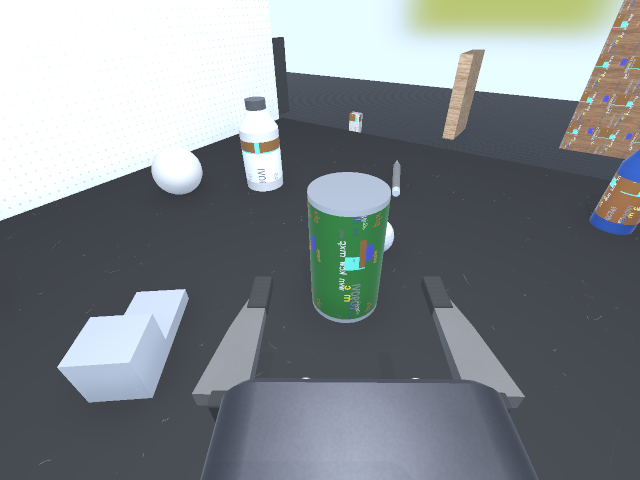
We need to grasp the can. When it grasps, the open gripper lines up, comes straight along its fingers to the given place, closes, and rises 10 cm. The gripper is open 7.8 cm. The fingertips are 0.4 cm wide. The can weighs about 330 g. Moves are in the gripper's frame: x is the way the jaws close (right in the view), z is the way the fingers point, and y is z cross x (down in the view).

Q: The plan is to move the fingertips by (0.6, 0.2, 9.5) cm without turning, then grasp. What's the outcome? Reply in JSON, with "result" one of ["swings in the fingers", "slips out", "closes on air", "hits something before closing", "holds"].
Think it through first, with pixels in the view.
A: Open fingertips: (298, 197) and (399, 196)
Their height above the table: 12.0 cm
Way in: clear.
The fingers overlap it by 2.4 cm from their tips.
Width at the pads: 6.2 cm
Once gripped, the pads press on it about 20° from head-on.
Weight: about 330 g
Center of mass: (346, 250)
The pads can hold that.
Answer: {"result": "holds"}

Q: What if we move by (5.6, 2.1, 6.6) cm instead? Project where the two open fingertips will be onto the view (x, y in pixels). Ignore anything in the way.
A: (364, 239) and (472, 238)

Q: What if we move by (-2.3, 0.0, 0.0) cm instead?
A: (229, 281) and (376, 280)

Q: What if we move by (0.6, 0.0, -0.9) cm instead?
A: (282, 293) and (437, 293)

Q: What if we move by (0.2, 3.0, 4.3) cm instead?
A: (288, 269) and (401, 269)
